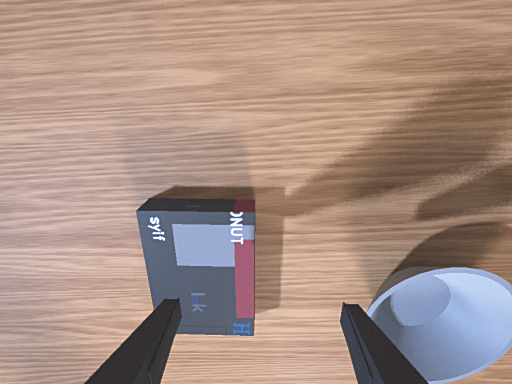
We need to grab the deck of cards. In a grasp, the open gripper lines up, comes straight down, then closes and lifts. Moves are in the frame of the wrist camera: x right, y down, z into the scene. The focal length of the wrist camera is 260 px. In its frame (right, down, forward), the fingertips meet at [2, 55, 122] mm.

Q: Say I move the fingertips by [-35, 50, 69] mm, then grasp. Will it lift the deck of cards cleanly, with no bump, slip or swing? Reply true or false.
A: false

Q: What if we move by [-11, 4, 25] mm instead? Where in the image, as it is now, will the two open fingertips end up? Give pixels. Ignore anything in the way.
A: [173, 294] and [306, 297]
